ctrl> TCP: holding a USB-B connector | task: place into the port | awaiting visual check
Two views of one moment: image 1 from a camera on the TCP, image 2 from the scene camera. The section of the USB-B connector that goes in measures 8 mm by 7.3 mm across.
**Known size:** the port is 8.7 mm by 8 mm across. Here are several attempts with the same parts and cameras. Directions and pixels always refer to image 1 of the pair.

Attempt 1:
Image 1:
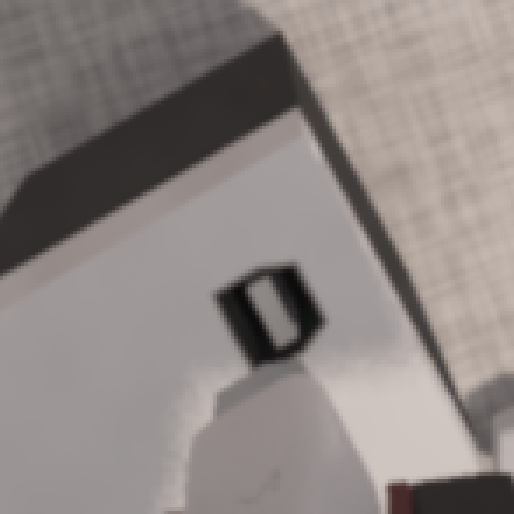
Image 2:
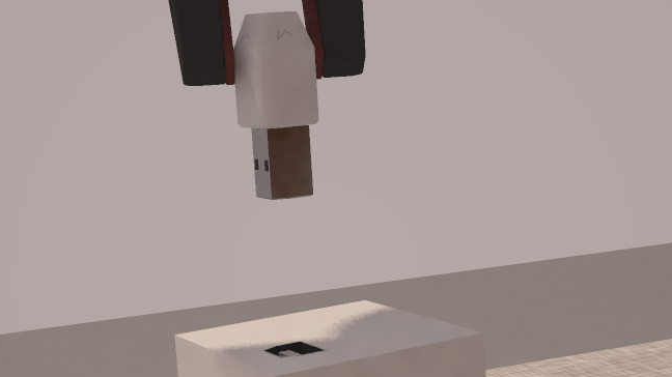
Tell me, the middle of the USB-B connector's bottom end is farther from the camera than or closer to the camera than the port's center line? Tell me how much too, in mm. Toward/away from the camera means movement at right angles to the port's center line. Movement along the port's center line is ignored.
0.1 mm closer

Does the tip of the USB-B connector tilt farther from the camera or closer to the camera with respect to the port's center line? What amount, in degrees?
0°
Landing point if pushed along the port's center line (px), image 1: (271, 314)

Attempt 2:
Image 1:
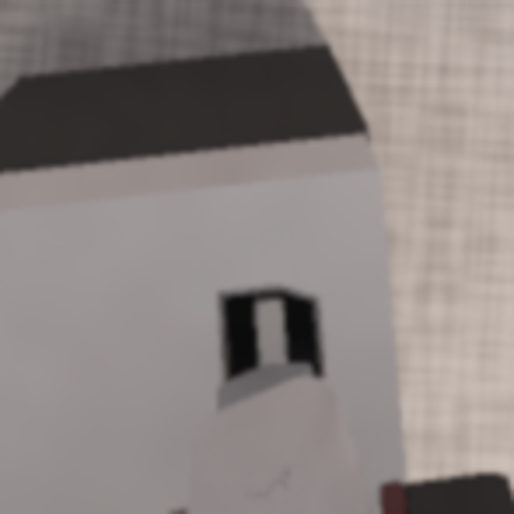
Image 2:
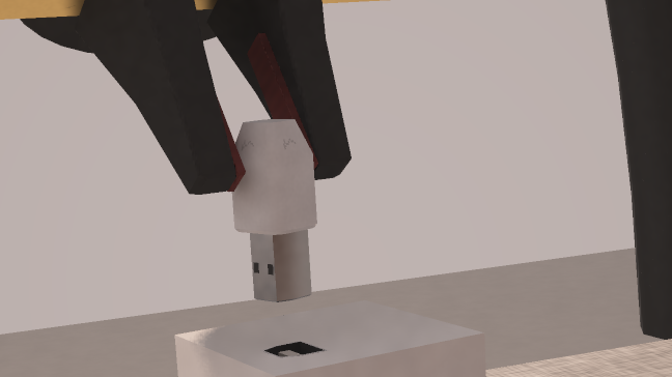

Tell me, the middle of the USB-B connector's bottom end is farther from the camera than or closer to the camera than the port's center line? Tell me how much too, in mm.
2.8 mm farther

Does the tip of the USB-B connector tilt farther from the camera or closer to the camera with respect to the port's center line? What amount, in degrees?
0°
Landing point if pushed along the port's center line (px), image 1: (275, 376)
